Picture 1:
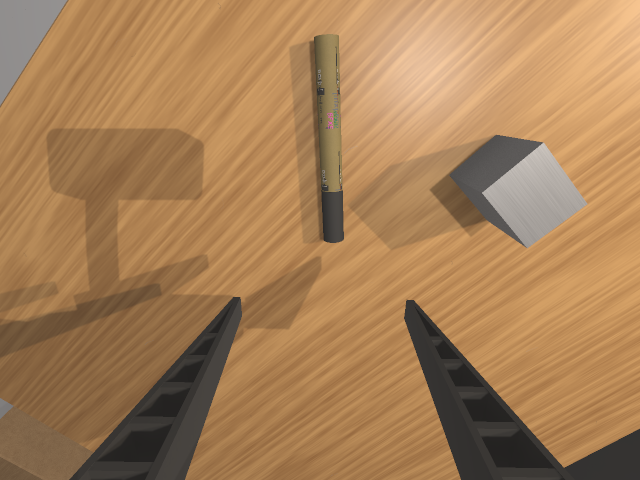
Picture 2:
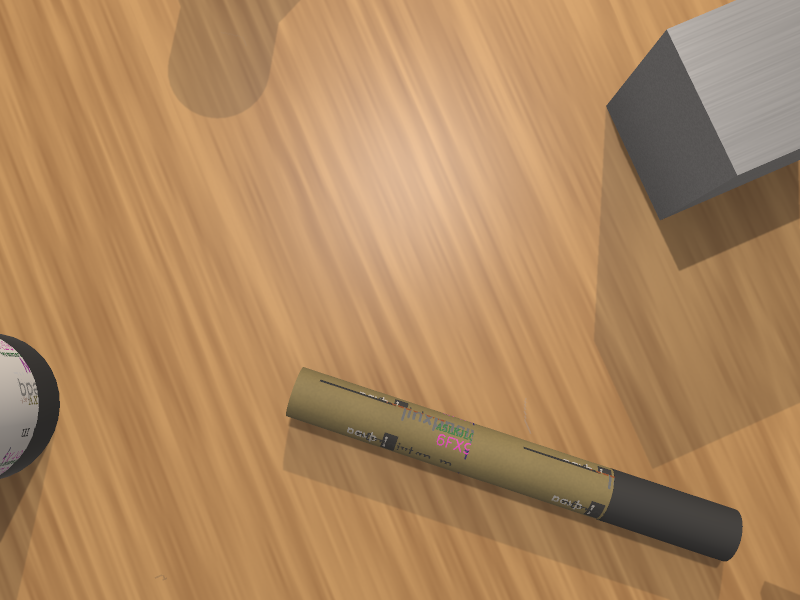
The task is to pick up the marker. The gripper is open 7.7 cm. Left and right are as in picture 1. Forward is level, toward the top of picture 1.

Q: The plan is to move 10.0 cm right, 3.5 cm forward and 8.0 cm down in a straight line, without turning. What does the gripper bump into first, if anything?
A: The steel block
